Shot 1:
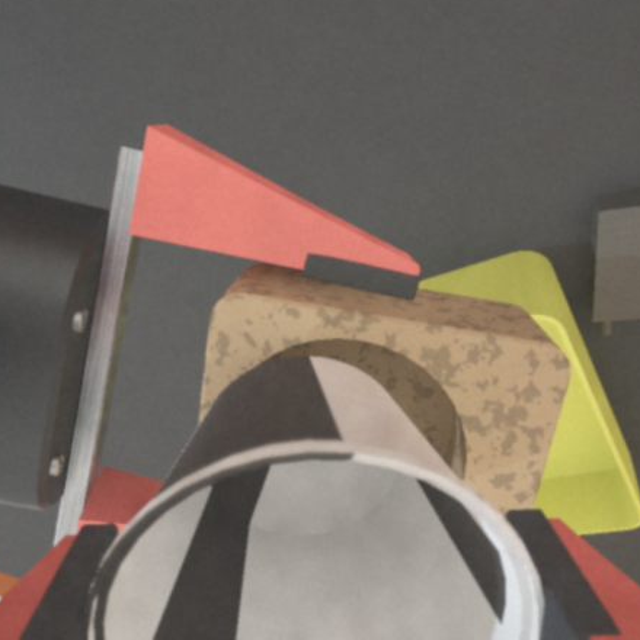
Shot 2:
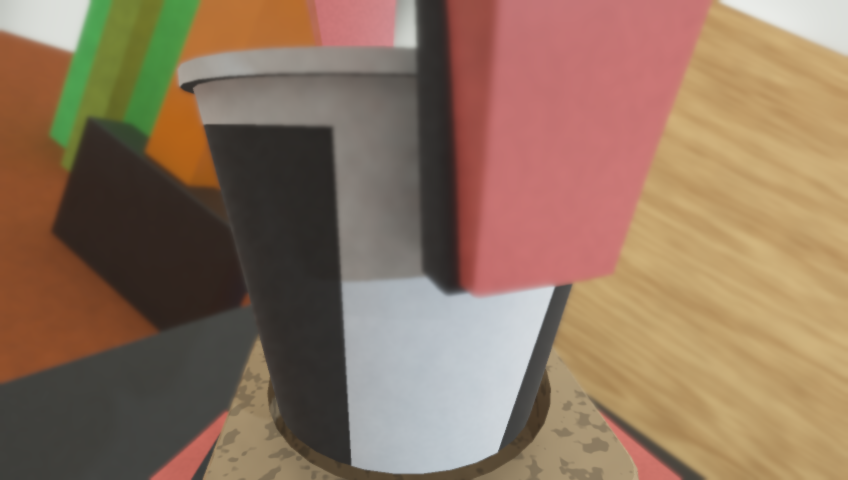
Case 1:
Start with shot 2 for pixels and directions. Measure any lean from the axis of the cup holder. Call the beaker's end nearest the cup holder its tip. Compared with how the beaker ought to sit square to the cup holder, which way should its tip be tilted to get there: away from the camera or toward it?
Away from the camera
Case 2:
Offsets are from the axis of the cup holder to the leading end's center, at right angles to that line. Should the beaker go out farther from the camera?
Yes
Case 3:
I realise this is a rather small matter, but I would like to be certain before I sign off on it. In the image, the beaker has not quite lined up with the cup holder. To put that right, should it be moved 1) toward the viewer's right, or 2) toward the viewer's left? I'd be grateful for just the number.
1
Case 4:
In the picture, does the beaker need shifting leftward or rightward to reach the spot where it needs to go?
It needs shifting rightward.
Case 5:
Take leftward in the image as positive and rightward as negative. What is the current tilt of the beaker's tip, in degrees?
2°
